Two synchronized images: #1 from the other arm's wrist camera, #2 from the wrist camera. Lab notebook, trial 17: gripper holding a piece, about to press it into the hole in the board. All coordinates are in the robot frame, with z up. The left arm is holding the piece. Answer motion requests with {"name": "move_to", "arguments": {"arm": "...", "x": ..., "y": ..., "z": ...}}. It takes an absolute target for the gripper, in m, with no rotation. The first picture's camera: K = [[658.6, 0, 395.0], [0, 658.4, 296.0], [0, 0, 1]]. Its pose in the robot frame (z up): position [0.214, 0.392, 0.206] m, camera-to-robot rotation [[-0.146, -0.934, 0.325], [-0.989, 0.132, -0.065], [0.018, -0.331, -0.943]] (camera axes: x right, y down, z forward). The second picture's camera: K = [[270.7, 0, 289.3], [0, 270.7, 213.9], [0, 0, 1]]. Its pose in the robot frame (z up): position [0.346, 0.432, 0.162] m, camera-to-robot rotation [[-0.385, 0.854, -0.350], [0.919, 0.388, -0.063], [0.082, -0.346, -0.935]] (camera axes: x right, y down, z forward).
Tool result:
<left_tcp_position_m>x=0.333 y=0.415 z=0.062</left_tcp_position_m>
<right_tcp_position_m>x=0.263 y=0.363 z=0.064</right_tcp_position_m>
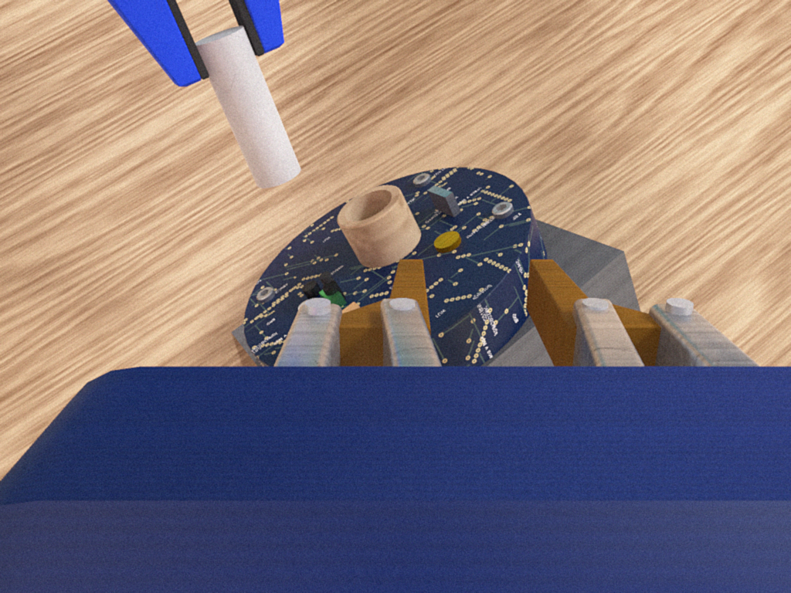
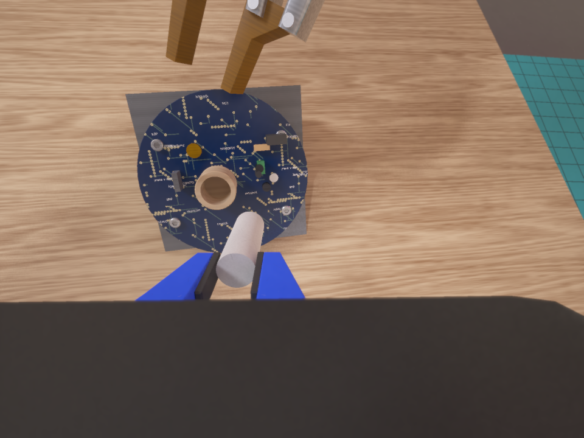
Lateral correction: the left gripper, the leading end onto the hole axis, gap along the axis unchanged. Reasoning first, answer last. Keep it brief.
Now at x=0.333 y=0.415 z=0.062
Move by x=-0.001 y=-0.019 z=0.009
x: 0.333 - 0.001 = 0.332
y: 0.415 - 0.019 = 0.396
z: 0.062 + 0.009 = 0.071
Final answer: {"name": "move_to", "arguments": {"arm": "left", "x": 0.332, "y": 0.396, "z": 0.071}}
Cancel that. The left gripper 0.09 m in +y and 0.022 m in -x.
{"name": "move_to", "arguments": {"arm": "left", "x": 0.311, "y": 0.505, "z": 0.062}}
